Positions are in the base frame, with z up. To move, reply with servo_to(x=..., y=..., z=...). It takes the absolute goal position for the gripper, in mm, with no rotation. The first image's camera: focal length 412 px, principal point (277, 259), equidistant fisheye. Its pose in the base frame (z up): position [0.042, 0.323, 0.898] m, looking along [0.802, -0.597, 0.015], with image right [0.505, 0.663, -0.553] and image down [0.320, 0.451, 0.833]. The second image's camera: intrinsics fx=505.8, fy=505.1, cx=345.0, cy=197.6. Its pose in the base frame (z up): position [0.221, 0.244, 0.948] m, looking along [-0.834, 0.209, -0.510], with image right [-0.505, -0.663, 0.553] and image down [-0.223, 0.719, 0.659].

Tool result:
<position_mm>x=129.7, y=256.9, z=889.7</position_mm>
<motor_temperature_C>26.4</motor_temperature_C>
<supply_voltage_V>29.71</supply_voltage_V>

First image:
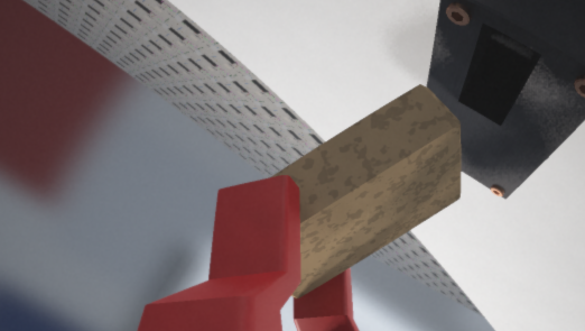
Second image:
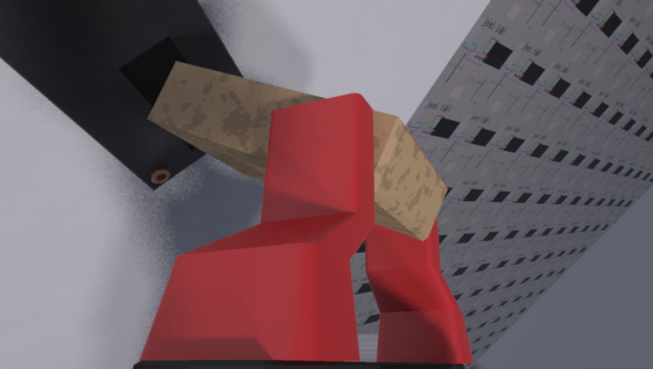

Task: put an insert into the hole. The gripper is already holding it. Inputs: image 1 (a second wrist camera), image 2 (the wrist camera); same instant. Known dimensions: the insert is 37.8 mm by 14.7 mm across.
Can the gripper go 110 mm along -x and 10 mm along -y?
servo_to(x=19.7, y=246.9, z=889.7)
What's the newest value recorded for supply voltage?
29.71 V
